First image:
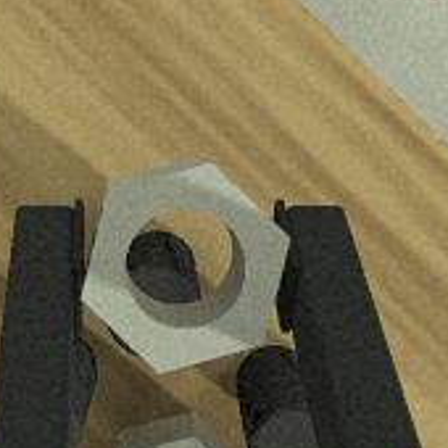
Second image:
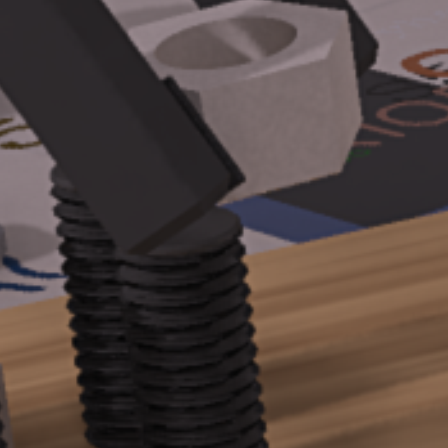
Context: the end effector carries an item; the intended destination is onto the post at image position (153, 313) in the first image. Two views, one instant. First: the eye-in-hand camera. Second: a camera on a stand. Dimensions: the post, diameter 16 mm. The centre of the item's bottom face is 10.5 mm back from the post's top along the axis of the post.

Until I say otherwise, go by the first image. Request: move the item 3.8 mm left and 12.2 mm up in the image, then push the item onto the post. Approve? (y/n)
No. That move goes the wrong way. Tilt the item's back end 4° left, pivoting on its leading end. Shift the item 3.8 mm left and 12.2 mm down in the image. Then push it straight on.
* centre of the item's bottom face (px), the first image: (177, 250)
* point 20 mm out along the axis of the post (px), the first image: (150, 349)
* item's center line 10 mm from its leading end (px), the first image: (183, 263)
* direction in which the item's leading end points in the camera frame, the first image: [0.00, -0.02, 1.00]
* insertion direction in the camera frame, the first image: [0.07, -0.02, 1.00]
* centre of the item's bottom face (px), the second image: (242, 155)
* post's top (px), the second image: (176, 225)
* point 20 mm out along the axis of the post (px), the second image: (155, 61)
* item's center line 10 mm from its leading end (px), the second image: (230, 72)
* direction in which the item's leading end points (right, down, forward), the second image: [0.15, 0.88, 0.45]
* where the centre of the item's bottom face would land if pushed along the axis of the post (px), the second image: (253, 241)
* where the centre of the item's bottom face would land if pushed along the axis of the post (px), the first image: (177, 238)
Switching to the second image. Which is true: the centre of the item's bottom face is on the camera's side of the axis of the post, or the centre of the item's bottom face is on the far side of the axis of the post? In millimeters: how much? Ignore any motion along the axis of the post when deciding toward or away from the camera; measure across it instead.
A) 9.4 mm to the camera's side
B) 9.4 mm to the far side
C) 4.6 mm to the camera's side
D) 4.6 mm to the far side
A
